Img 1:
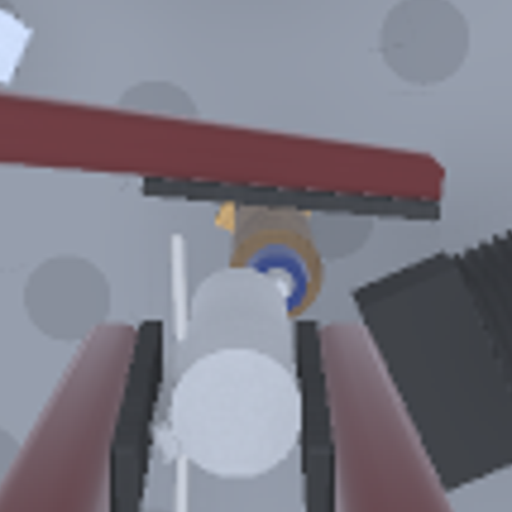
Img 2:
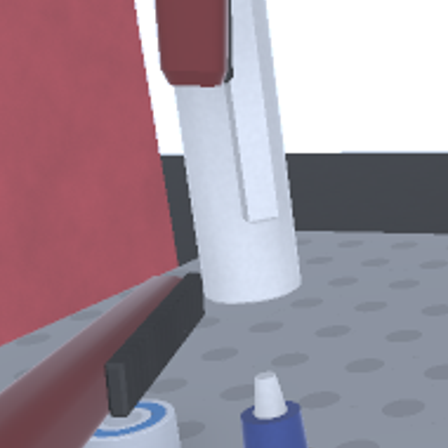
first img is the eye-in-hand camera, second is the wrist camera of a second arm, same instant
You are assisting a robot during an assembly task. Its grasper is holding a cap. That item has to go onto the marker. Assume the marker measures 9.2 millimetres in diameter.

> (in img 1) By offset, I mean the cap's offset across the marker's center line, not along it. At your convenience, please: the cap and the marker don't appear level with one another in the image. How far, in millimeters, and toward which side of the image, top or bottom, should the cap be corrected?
Toward the top, 0.9 mm
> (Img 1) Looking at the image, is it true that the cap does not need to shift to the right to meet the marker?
No
